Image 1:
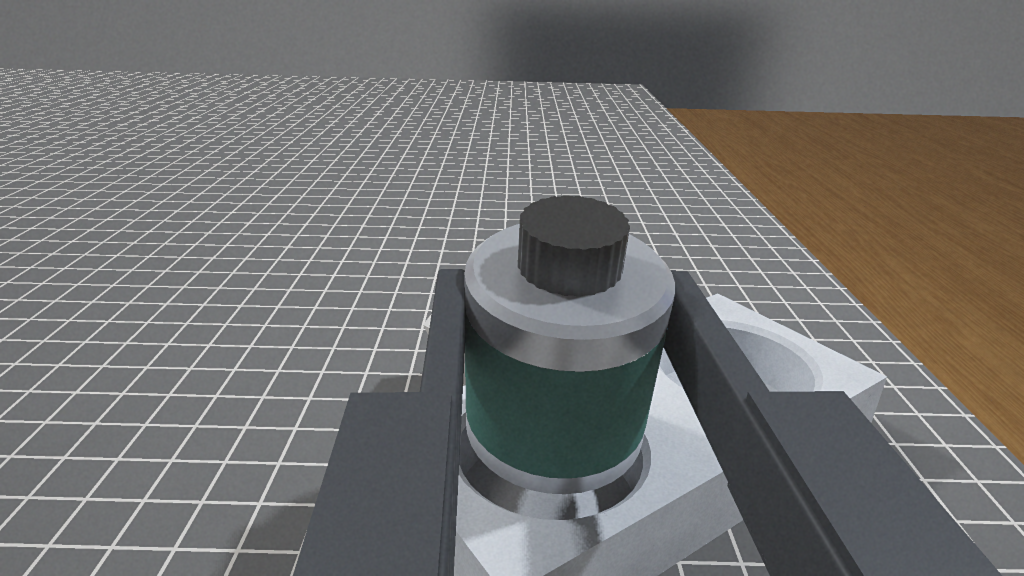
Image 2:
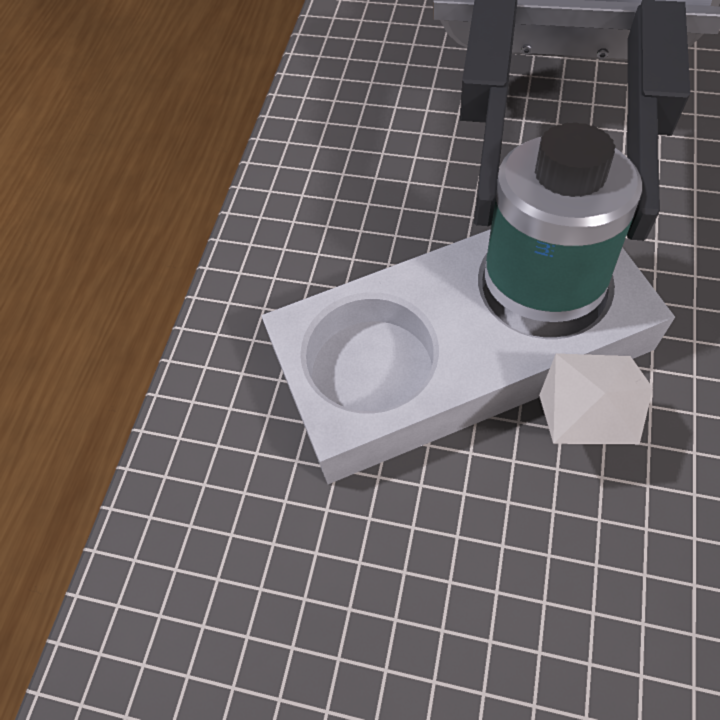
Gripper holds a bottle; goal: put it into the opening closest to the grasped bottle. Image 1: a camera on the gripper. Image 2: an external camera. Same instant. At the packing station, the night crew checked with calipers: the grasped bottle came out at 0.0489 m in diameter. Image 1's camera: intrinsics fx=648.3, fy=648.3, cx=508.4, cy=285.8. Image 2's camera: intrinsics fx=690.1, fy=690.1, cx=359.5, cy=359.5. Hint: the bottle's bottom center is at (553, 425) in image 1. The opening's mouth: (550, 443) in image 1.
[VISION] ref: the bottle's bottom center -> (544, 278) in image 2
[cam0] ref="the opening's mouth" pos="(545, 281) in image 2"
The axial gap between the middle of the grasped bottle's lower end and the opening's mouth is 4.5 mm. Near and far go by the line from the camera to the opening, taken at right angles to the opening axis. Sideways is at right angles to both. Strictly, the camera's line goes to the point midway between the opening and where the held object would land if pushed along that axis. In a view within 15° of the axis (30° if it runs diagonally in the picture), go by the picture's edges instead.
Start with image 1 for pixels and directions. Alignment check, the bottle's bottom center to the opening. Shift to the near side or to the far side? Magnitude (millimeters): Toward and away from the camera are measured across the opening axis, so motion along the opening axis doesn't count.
2.1 mm to the near side
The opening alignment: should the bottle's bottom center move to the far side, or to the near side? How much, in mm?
2.1 mm to the near side
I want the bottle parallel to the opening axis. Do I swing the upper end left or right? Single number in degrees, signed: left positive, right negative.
1
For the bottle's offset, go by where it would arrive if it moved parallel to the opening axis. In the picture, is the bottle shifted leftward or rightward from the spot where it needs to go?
It's shifted rightward.
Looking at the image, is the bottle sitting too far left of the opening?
No
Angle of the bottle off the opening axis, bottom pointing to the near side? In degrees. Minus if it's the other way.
-8
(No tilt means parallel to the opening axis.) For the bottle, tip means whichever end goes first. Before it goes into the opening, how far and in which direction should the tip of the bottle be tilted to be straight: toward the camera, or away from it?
8° toward the camera
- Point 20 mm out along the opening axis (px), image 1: (553, 384)
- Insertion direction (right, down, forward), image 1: [-0.02, 0.89, 0.45]
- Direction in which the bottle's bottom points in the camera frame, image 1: [-0.03, 0.82, 0.57]
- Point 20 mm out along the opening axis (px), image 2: (554, 252)
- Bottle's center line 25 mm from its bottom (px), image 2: (555, 233)
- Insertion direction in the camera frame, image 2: [0.07, 0.47, 0.88]
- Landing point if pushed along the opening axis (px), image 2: (542, 285)
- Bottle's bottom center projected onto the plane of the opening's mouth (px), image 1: (552, 438)
